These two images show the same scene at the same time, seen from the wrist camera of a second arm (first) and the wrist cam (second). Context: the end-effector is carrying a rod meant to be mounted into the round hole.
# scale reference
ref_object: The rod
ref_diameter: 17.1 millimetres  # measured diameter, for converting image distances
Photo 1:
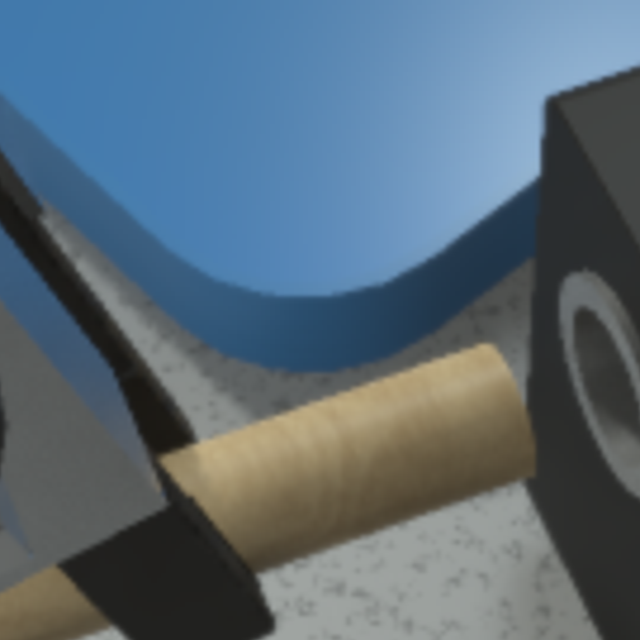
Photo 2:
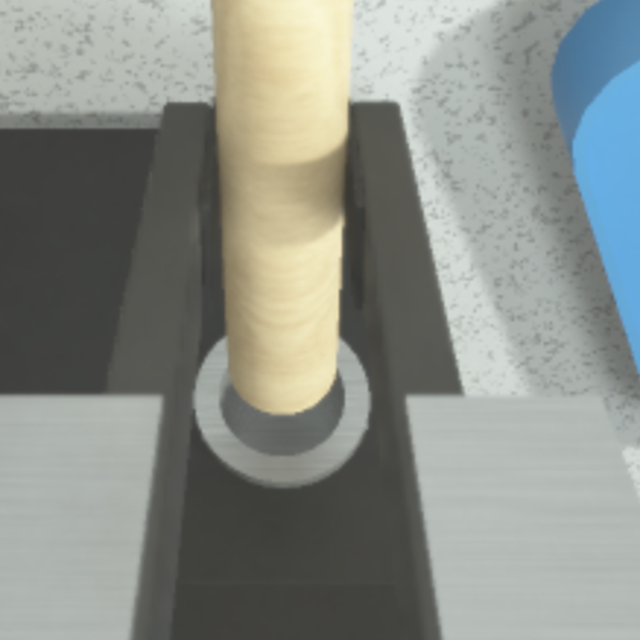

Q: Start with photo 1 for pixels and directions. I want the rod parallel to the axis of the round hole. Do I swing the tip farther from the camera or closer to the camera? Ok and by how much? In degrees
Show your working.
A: If it were straight, the rod would be seen about 76° from end-on
It's seen about 77° from end-on
Its tail end leans 77 - 76 = 1° farther from the camera, so its tip points closer to the camera
So: 1 deg farther

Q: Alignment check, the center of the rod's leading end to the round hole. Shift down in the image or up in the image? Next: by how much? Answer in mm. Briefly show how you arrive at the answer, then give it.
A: Tip at (508, 410), round hole at (608, 387)
Gap along the axis ≈ 13.5 mm
Pushed straight in, it lands at (609, 373)
Its miss has a component of 12.8 px up in the image
Scale that way ≈ 8.2 px/mm
Offset = 12.8 / 8.2 = 1.6 mm
So: 1.6 mm down

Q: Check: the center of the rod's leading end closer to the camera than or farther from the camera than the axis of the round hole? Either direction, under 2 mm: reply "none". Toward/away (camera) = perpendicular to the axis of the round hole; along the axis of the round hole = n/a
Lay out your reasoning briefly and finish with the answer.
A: Photo 1: tip at (508, 410), round hole at (608, 387)
Photo 2: tip at (281, 362), round hole at (281, 393)
Let g be the gap along the axis, d the offset away from photo 1's camera, and s the offset downward in photo 1
s ≈ -1.6 mm
In photo 1 it looks 12.3 mm out along the axis: 0.96 g + 0.28 d = 12.3
In photo 2 it looks 4.5 mm out along the axis: 0.52 g + 0.74 d + 0.43 s = 4.5
Solving: g = 13.5 mm, d = -2.5 mm
So: Closer
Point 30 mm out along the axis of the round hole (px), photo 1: (382, 468)
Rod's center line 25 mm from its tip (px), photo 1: (316, 478)
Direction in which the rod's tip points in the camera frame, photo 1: [0.93, -0.33, 0.16]
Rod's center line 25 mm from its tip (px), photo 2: (281, 258)
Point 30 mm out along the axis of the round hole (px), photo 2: (281, 279)
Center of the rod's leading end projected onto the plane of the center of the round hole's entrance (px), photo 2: (282, 411)

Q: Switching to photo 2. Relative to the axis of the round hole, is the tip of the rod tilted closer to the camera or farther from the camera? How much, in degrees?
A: 0 deg

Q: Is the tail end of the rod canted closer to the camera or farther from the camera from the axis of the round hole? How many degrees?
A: 0 deg

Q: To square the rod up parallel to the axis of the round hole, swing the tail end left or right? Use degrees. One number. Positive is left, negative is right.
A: 0

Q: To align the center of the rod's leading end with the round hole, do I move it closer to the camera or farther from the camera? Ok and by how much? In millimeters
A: 3.0 mm farther

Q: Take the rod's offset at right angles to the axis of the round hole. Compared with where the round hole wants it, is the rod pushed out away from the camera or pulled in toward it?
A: Pulled in
